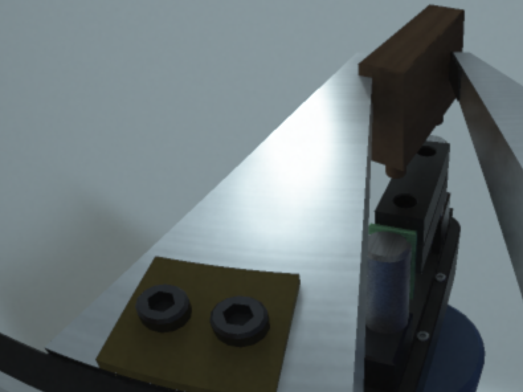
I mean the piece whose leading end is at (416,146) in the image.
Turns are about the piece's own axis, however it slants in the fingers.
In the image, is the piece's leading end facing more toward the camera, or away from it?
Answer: Away

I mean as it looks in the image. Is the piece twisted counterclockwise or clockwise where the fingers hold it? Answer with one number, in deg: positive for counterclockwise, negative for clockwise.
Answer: -28.3
